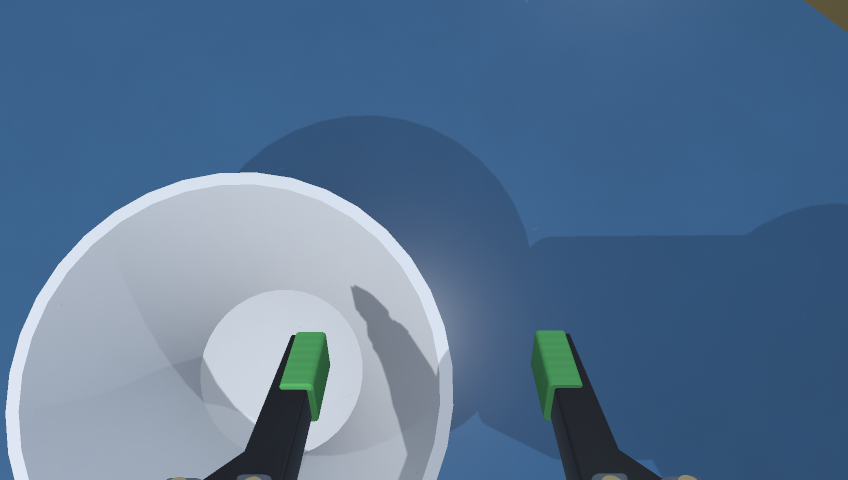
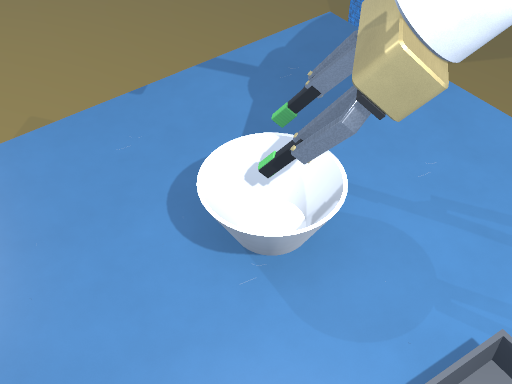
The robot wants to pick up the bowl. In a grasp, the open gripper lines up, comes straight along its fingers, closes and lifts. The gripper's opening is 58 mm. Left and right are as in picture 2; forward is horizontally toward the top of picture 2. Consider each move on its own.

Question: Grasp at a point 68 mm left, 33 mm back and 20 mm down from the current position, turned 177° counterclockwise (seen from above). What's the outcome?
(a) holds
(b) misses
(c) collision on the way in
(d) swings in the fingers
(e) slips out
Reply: b

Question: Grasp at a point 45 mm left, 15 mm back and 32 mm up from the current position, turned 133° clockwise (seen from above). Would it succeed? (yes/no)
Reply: no

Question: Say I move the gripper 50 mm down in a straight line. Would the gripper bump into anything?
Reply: Yes.
